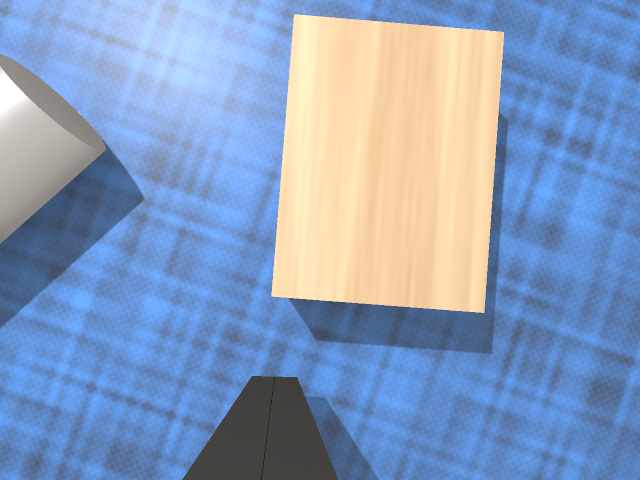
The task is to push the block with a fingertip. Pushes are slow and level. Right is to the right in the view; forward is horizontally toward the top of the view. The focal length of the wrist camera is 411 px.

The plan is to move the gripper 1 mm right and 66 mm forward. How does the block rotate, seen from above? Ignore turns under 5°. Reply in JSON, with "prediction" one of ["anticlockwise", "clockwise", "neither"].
{"prediction": "clockwise"}

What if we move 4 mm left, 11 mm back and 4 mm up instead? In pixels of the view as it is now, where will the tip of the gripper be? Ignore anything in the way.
[258, 433]
